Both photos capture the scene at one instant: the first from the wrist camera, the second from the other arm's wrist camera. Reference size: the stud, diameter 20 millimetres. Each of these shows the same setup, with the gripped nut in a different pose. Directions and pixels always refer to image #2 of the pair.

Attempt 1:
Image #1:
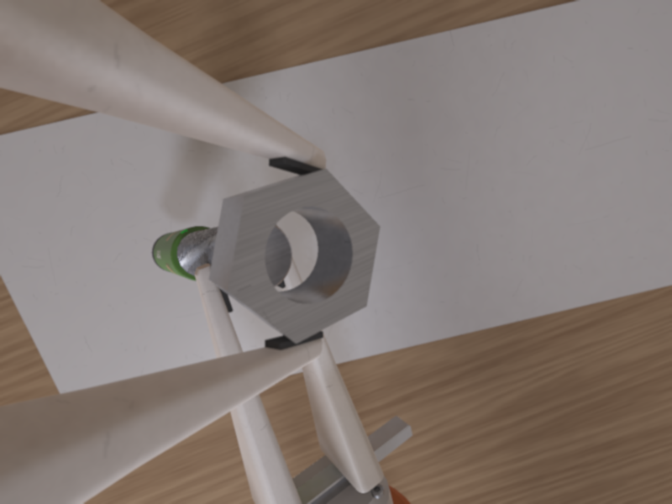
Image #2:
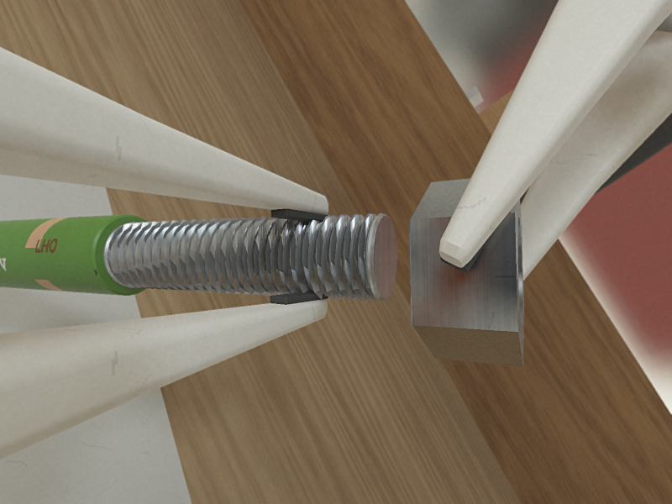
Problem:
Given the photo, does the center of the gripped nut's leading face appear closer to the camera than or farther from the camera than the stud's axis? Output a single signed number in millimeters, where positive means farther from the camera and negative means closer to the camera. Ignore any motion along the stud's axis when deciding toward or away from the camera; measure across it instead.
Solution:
0.7
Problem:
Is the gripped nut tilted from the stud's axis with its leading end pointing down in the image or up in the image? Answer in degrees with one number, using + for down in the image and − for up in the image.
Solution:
1
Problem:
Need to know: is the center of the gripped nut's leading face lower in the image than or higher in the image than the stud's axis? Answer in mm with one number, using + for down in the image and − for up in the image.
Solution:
2.6
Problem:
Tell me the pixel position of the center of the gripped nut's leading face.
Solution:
(431, 269)

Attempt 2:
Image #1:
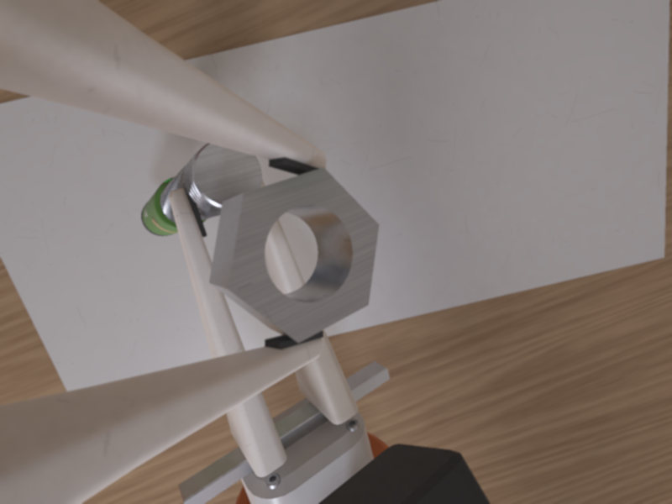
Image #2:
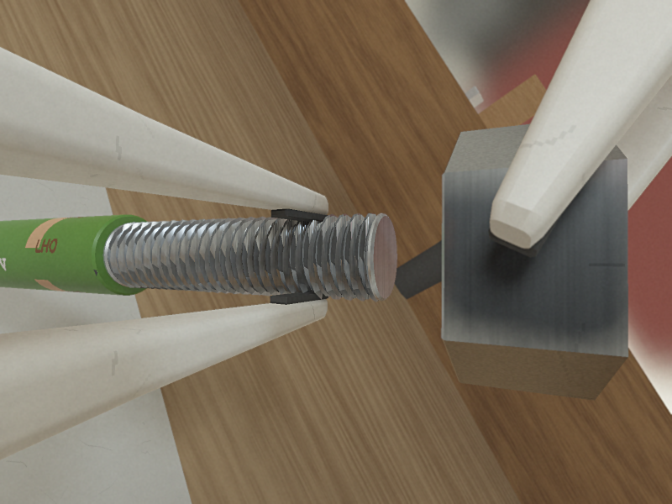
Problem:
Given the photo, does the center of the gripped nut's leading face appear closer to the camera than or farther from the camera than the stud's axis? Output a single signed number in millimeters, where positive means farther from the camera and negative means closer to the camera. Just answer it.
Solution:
-23.2
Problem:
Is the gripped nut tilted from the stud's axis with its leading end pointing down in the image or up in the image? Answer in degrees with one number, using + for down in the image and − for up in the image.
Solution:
0
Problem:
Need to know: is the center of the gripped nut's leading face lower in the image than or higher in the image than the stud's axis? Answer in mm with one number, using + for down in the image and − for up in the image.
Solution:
-0.2
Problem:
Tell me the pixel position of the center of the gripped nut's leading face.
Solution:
(458, 256)

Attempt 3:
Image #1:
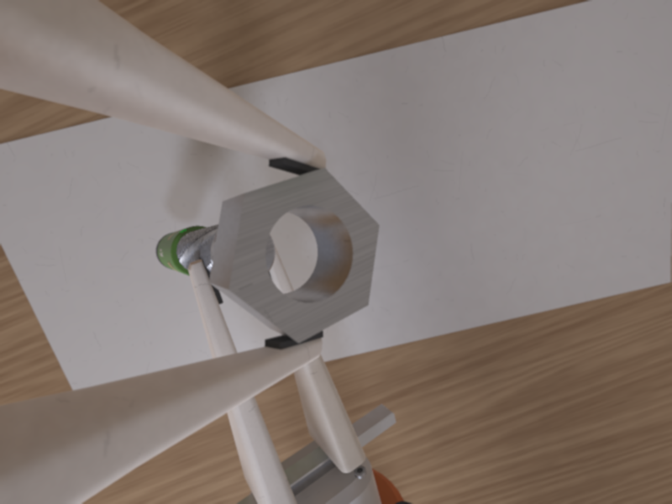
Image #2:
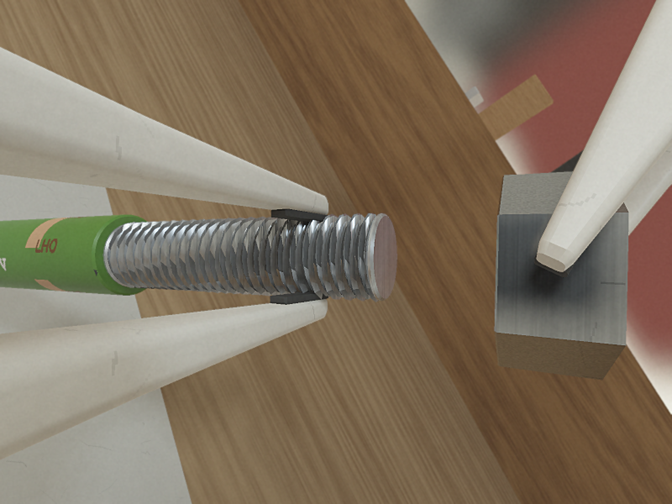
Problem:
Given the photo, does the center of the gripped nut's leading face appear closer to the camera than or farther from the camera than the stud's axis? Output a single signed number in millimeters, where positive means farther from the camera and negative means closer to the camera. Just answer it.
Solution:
-0.8
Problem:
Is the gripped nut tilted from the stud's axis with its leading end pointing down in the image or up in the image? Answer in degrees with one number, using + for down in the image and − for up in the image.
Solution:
-1
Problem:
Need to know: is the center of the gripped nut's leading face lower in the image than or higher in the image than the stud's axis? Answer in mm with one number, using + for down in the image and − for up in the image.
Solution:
2.4
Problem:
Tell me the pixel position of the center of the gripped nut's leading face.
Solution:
(500, 270)
